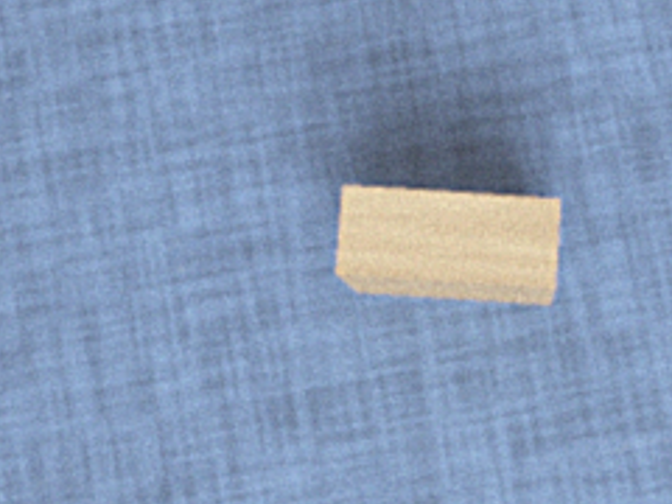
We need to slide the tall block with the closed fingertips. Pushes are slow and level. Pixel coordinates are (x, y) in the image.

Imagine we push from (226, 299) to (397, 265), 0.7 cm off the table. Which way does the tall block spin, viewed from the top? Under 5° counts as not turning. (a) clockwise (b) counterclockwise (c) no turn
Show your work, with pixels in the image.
In the image, it goes mostly right.
The center of mass is at (452, 248). Projected to the push's height, it's at (455, 258).
The push's line passes through the center of mass.
Pushing right, through the center of mass, slides it with almost no turn.
Answer: c
